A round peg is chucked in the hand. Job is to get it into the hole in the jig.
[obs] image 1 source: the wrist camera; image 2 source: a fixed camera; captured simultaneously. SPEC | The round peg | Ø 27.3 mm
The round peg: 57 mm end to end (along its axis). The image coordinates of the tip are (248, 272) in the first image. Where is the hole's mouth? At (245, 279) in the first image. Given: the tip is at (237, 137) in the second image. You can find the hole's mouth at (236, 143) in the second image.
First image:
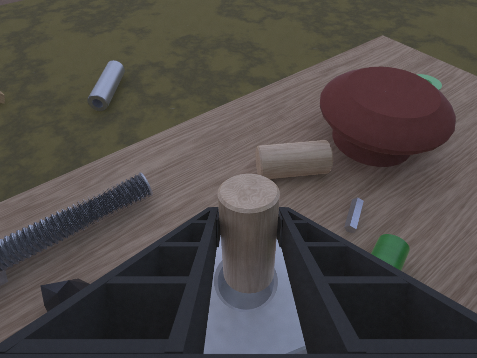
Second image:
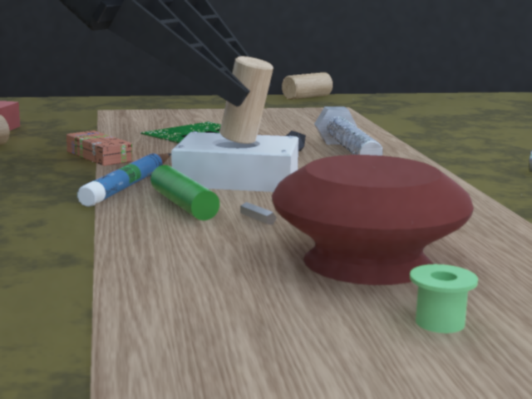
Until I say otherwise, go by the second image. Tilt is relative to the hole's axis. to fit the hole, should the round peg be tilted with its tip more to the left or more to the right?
right

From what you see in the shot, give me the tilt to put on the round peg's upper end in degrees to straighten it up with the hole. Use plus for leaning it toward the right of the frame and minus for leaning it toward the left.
-12°

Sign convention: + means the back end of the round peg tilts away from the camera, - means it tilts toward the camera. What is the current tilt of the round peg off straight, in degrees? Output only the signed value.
-5

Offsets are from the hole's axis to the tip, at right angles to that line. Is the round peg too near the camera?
Yes

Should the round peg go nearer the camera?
No
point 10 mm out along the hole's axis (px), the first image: (246, 271)
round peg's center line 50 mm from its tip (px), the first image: (248, 202)
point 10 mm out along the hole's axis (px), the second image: (236, 129)
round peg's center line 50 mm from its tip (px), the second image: (252, 71)
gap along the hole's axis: 5 mm
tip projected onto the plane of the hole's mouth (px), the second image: (237, 143)
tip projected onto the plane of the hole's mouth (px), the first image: (248, 276)
